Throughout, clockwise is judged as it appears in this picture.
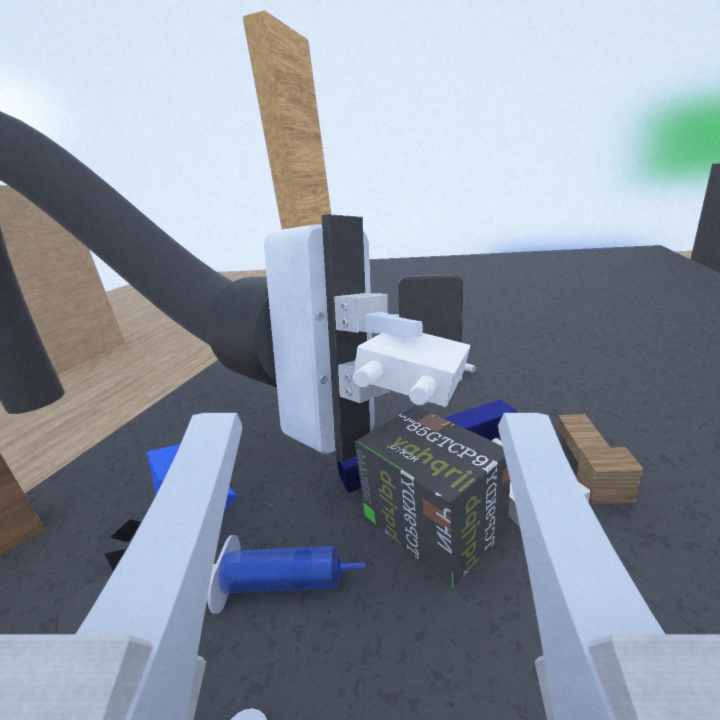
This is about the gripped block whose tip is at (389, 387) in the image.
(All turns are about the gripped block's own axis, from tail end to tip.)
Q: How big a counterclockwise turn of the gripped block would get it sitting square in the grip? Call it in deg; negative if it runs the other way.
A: +12.6
